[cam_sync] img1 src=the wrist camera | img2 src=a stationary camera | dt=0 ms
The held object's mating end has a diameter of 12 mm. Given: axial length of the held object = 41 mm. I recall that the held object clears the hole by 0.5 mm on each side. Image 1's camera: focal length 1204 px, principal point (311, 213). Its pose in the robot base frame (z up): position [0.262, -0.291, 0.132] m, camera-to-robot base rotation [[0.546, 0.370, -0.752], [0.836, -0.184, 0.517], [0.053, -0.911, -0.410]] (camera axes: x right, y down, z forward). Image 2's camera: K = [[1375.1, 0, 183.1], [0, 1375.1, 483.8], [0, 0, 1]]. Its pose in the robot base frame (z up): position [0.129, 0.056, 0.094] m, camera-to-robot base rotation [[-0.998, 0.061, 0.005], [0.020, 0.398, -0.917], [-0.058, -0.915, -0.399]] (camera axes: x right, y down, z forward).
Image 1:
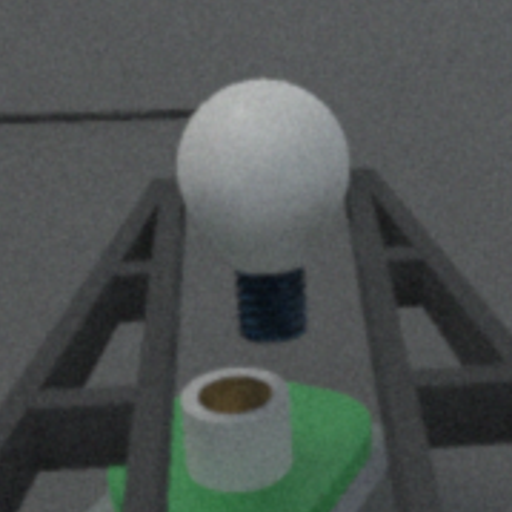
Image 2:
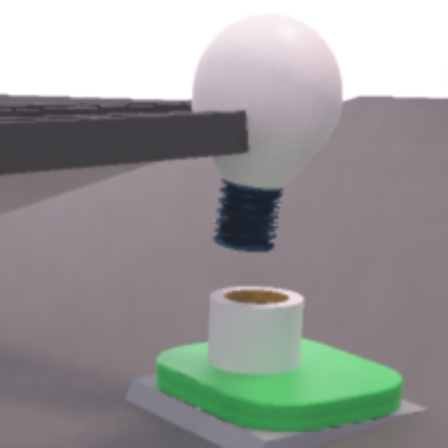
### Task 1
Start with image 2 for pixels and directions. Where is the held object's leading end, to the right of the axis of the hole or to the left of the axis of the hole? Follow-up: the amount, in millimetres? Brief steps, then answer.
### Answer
Leading end at (243, 244), hole at (256, 296)
Gap along the axis ≈ 11.2 mm
Pushed straight in, it lands at (240, 303)
Its miss has a component of 15.6 px to the left
Scale that way ≈ 5.22 px/mm
Offset = 15.6 / 5.22 = 3.0 mm
Answer: left, 3.0 mm

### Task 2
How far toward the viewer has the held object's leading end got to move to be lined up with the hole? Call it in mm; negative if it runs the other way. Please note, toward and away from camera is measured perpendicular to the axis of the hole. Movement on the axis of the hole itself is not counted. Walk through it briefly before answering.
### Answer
Image 2: leading end at (243, 244), hole at (256, 296)
Image 1: leading end at (273, 332), hole at (235, 394)
Let g be the gap along the axis, d the offset away from image 2's camera, and s the offset to the right in image 2
s ≈ -3.0 mm
In image 2 it looks 9.6 mm out along the axis: 0.98 g + 0.22 d = 9.6
In image 1 it looks 7.0 mm across the axis (right is positive): -0.92 d - 0.4 s = 7.0
Solving: g = 11.2 mm, d = -6.3 mm
Answer: -6.3

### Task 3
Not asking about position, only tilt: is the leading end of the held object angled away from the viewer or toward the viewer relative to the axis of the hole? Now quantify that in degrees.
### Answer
away, 3°

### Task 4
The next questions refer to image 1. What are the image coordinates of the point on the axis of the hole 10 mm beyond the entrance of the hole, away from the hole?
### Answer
(231, 341)

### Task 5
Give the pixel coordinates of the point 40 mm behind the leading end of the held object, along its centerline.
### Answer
(259, 89)

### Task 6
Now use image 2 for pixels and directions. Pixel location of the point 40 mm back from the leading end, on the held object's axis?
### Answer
(278, 21)

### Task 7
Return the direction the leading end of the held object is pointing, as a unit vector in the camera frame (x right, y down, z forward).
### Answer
[-0.14, 0.91, 0.40]

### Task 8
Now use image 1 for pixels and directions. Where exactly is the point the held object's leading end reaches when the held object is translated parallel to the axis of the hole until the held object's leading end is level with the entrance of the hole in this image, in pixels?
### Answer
(276, 391)
